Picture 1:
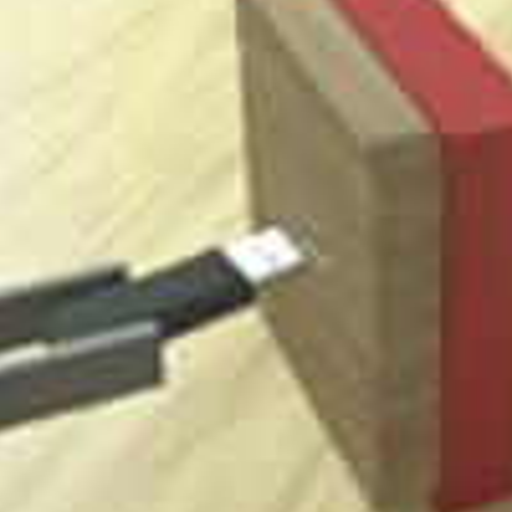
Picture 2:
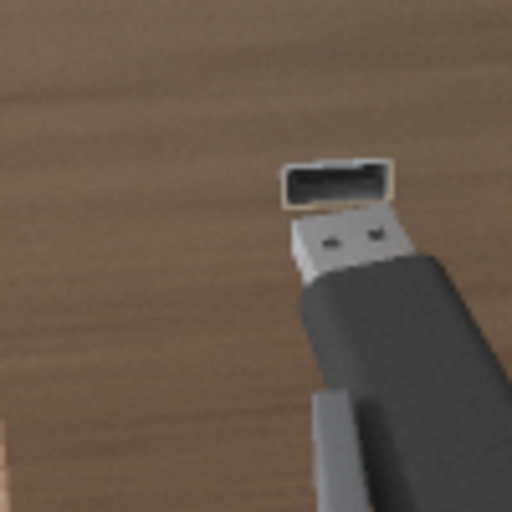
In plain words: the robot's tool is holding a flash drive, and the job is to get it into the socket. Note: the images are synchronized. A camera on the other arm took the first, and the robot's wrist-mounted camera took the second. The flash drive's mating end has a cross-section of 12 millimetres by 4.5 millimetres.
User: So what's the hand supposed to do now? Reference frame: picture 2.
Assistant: Swing the flash drive's rear end 10 degrees left and 4 degrees closer to the camera, pivoting on its tip. Move the flash drive 0.001 m right and 0.003 m closer to the camera. Then push it straight in.
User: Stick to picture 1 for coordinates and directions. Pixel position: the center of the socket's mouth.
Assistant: (311, 236)
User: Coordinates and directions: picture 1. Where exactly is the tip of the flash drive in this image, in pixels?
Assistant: (290, 252)
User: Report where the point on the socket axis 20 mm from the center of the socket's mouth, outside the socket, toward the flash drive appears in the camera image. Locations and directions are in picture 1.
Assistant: (214, 260)
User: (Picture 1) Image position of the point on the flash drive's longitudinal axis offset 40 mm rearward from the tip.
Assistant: (103, 330)
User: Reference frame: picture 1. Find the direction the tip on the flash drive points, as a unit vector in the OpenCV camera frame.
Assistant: [0.78, -0.36, 0.51]
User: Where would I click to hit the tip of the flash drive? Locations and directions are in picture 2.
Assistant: (341, 226)
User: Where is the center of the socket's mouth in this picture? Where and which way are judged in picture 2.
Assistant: (337, 183)
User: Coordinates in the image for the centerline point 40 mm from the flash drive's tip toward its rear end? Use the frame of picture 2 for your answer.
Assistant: (470, 496)
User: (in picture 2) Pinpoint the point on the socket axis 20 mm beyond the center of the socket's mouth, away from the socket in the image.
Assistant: (357, 286)
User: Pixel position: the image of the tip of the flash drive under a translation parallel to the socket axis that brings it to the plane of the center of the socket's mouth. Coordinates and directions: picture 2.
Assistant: (337, 205)
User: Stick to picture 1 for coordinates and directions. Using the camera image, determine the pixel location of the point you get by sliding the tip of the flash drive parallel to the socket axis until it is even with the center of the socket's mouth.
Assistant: (311, 247)
